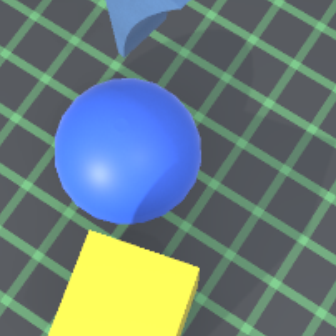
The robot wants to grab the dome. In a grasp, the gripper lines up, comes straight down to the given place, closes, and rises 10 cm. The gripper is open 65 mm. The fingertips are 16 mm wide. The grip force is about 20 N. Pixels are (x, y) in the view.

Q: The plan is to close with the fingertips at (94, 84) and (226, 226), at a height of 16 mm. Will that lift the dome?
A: No.
